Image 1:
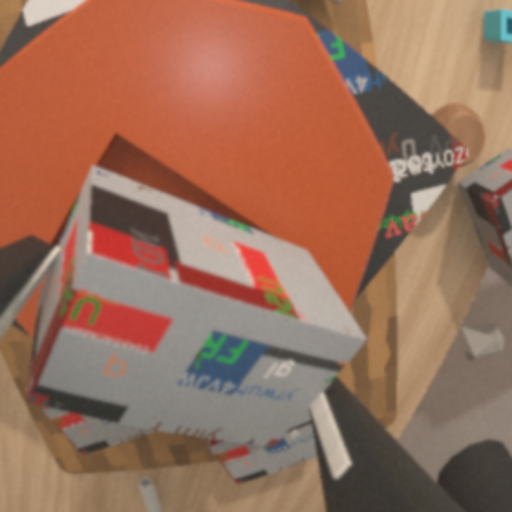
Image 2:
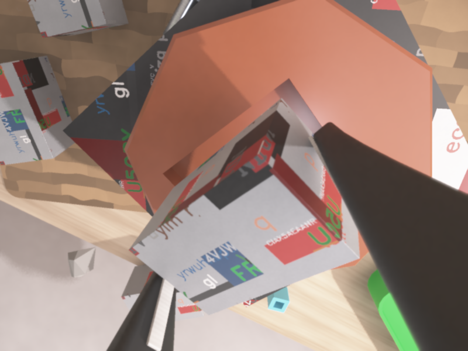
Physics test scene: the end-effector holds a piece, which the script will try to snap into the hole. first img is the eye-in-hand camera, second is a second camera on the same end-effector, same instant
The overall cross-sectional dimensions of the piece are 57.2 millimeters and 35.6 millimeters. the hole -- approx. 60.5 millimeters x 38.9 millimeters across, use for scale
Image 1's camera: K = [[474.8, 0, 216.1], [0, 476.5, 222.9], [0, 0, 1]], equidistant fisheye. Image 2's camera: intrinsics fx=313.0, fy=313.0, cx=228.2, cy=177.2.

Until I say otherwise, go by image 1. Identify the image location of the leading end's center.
(175, 272)
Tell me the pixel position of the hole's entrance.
(174, 257)
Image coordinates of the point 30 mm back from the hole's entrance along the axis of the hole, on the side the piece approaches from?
(165, 313)
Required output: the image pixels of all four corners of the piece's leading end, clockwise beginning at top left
(92, 164), (306, 250), (238, 349), (39, 292)
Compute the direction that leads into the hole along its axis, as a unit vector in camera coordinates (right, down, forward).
[-0.01, -0.32, 0.95]
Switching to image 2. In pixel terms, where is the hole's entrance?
(251, 167)
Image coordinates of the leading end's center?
(253, 183)
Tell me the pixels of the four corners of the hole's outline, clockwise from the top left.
(162, 173), (288, 78), (345, 160), (222, 236)
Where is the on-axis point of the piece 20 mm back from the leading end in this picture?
(240, 220)
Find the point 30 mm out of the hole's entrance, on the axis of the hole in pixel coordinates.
(253, 208)
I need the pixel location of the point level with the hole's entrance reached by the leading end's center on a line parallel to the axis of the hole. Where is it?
(253, 170)
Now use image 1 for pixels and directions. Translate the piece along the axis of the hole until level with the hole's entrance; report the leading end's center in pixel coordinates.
(178, 253)
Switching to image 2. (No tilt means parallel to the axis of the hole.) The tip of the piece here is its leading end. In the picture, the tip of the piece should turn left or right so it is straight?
left
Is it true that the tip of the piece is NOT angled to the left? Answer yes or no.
yes
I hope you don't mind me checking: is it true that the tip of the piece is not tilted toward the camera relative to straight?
No
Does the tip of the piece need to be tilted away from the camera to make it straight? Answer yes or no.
yes
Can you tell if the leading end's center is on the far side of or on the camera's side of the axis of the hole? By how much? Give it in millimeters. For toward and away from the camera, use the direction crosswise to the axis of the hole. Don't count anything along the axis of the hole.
1.3 mm to the far side
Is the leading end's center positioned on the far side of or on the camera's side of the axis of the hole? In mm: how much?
1.3 mm to the far side
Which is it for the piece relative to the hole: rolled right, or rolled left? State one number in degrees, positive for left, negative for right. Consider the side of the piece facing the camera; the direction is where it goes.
7
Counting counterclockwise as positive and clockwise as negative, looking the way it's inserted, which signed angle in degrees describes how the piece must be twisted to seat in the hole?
-7°
